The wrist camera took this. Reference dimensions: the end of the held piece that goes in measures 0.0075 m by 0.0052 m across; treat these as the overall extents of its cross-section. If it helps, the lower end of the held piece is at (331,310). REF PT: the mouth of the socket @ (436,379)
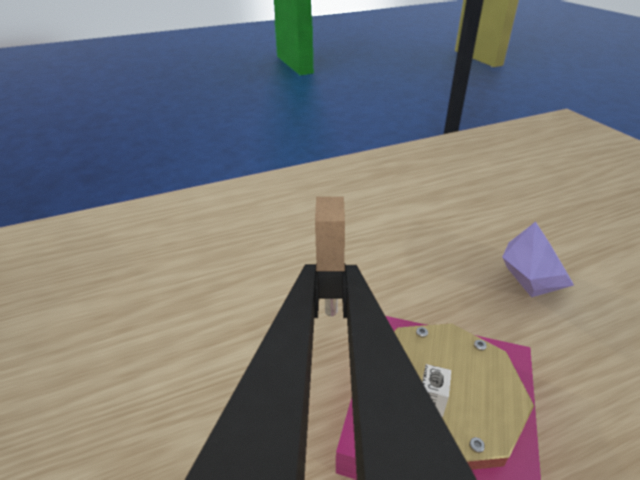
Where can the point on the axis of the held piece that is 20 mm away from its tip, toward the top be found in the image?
(330,273)

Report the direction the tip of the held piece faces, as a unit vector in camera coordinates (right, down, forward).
[0.02, 0.79, 0.61]

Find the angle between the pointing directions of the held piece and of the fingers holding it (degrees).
72.8

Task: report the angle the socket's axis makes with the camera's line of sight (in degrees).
36.3

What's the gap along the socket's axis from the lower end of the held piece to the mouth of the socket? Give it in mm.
15.2 mm

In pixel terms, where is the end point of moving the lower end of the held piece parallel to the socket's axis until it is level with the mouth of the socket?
(331,334)

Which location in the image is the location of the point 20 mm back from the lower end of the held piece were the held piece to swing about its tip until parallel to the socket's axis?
(331,274)

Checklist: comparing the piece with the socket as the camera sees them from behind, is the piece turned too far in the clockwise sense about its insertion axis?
No

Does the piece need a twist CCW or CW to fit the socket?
It needs a 16.3° twist CW.

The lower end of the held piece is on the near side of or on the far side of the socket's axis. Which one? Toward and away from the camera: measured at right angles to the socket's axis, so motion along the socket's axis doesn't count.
Far side

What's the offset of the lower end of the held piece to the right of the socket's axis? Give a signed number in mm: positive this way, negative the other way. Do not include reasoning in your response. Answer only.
-44.8

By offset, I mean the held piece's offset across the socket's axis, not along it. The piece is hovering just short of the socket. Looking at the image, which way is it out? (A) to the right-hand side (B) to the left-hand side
B

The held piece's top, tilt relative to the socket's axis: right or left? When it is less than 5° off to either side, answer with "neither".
neither

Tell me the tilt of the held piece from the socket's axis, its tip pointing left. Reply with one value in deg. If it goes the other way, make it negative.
-0.6
